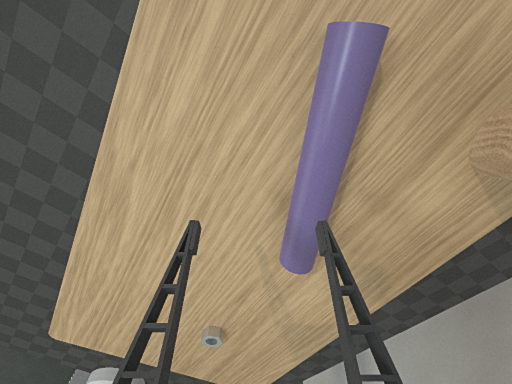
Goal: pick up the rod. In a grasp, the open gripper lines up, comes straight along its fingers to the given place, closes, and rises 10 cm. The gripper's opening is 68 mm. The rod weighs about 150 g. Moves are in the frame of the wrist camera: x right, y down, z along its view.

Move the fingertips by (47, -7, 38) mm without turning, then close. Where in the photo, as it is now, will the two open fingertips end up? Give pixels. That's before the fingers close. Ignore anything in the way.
(275, 207) and (366, 208)

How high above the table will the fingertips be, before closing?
34 mm

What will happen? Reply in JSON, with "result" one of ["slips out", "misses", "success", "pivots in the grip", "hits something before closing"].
{"result": "slips out"}
